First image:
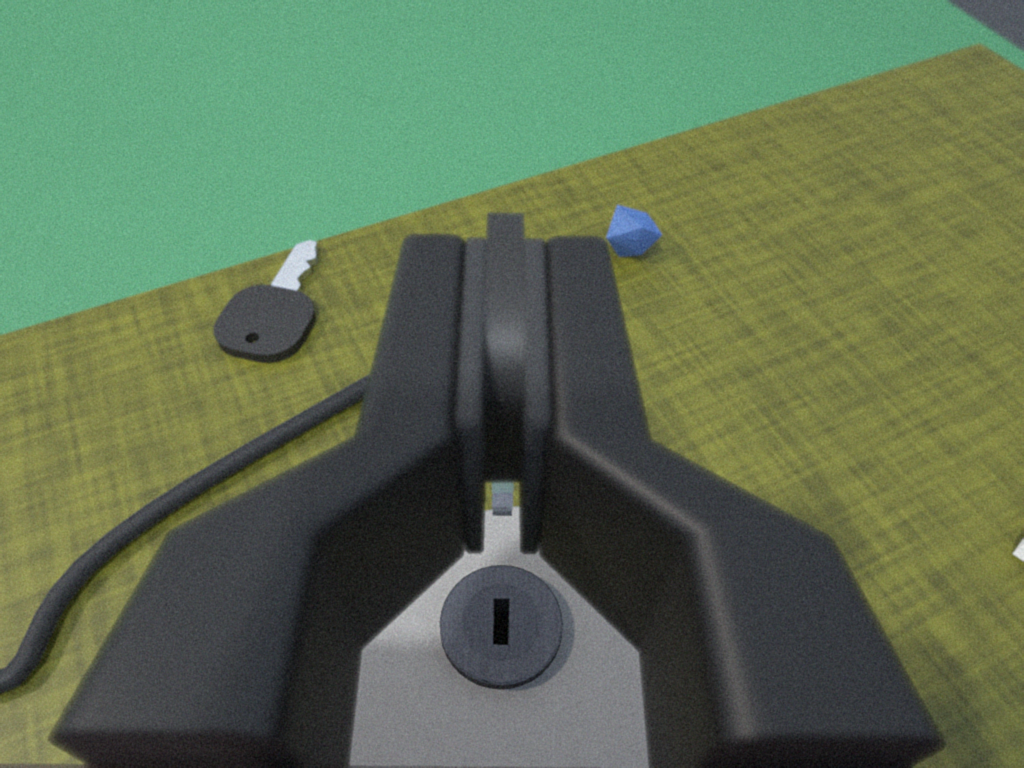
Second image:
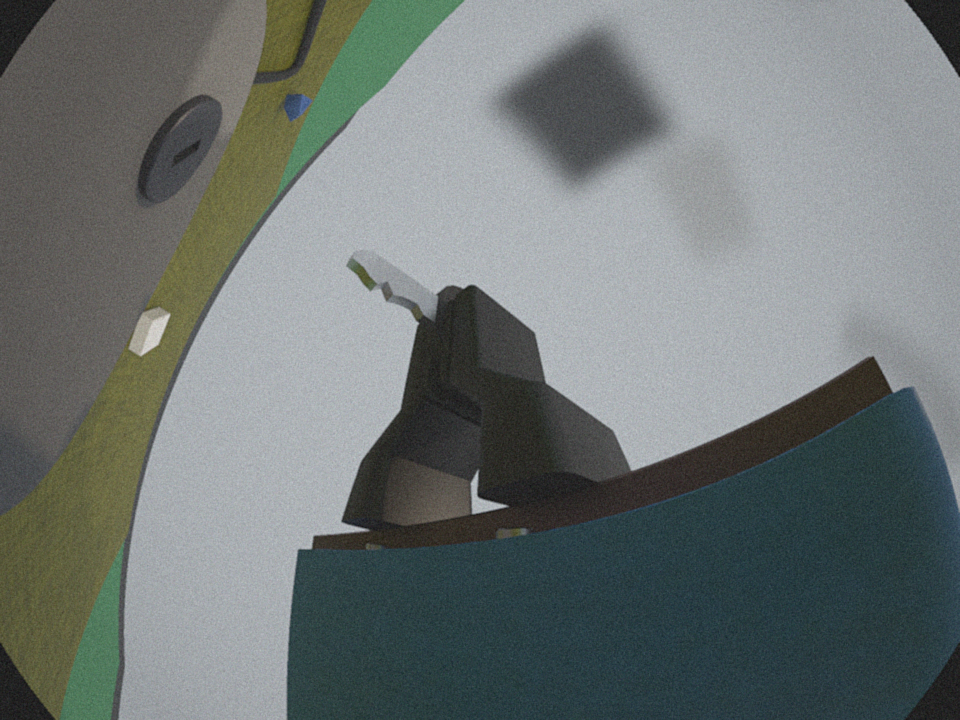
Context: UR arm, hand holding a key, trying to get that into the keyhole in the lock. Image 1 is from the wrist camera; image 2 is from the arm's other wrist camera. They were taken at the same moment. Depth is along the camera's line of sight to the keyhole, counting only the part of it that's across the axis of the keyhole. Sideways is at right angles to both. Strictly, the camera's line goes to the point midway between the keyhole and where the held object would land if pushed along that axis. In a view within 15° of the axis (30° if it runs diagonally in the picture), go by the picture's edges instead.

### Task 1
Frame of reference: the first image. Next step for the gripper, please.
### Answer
It's lined up and straight, so guide it straight in.

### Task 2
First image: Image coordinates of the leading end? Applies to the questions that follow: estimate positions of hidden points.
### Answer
[502, 507]

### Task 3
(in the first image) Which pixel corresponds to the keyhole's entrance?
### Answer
[501, 621]

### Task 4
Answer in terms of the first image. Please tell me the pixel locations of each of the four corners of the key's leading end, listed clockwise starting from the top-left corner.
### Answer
[493, 499], [512, 500], [512, 515], [492, 515]

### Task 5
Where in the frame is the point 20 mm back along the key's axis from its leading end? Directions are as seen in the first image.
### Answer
[503, 428]

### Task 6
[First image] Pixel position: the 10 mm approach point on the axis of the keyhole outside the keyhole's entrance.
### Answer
[501, 599]

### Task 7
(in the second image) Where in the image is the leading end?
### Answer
[350, 258]

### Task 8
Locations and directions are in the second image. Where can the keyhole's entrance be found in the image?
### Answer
[186, 152]

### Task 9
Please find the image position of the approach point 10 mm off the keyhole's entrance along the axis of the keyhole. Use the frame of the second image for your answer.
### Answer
[221, 174]

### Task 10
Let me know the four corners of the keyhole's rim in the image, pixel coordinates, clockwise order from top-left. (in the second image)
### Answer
[174, 155], [201, 138], [197, 150], [170, 168]

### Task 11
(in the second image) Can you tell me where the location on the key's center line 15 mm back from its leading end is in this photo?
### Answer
[407, 295]

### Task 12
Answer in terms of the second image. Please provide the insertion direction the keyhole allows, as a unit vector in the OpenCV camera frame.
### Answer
[-0.70, -0.44, -0.56]

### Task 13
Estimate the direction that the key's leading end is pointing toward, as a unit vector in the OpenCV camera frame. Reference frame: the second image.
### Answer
[-0.70, -0.44, -0.56]

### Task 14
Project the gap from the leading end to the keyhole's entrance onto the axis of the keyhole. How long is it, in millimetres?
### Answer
43.0 mm

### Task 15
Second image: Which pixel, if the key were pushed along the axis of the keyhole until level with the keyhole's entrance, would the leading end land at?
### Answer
[186, 152]

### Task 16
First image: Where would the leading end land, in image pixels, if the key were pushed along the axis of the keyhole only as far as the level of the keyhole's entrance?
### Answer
[501, 620]
